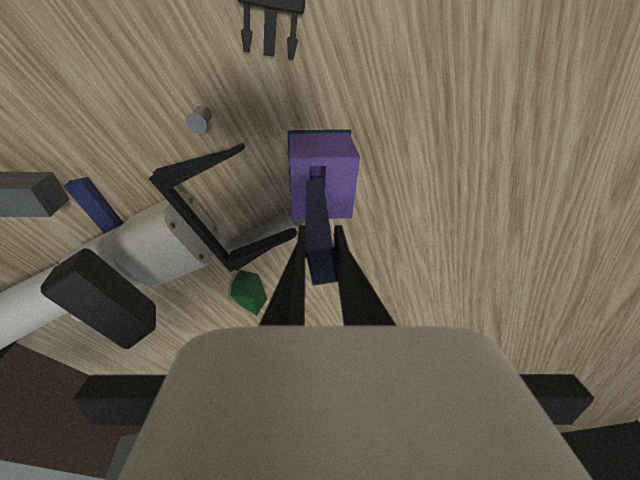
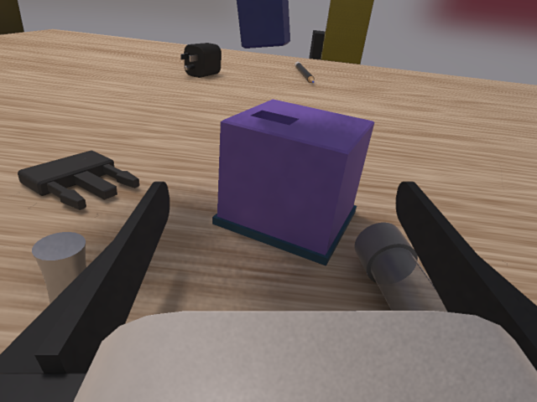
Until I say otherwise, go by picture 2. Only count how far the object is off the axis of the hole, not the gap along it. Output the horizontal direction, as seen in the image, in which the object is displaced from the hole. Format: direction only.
left
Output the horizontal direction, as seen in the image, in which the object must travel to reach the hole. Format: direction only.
right
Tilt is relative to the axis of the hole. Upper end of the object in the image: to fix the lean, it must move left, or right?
right
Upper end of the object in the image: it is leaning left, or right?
left
